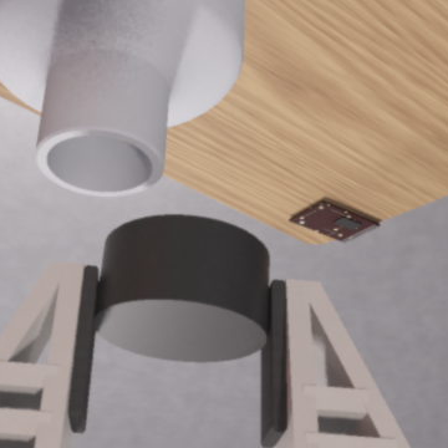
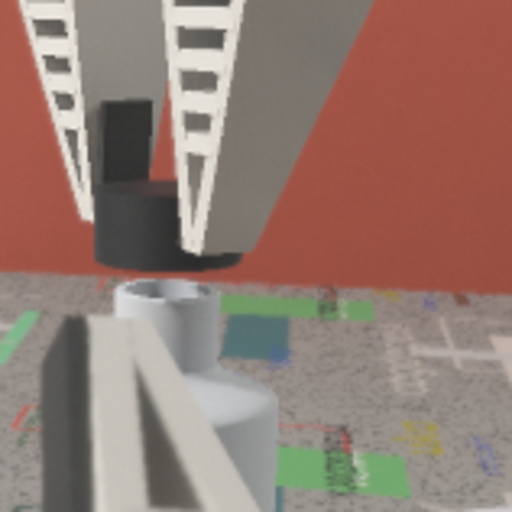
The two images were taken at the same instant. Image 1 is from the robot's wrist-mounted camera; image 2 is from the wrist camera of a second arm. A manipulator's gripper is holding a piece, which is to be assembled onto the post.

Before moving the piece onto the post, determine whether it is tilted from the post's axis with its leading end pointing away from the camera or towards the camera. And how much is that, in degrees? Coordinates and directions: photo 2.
towards, 2°

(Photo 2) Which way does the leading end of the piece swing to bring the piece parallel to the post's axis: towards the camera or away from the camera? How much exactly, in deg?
away, 2°

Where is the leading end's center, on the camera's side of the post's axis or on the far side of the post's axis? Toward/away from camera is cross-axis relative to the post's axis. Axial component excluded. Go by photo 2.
camera's side

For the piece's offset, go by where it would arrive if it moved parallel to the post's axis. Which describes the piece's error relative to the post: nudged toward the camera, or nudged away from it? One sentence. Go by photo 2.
It's nudged toward the camera.

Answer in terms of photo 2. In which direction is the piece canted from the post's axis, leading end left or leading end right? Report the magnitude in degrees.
right, 1°

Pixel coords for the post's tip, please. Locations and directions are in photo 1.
(99, 165)

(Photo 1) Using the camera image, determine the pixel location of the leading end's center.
(186, 253)

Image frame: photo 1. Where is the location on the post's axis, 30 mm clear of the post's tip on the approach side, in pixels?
(74, 393)

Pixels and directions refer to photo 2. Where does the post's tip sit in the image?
(167, 289)

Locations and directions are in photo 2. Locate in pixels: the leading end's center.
(167, 260)

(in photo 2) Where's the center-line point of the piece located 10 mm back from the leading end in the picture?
(167, 196)

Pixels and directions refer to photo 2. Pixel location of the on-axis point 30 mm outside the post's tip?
(172, 107)

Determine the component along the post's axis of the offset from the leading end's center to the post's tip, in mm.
7.7 mm

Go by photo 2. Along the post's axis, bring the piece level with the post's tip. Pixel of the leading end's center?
(165, 309)

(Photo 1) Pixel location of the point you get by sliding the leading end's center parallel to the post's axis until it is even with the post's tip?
(189, 202)
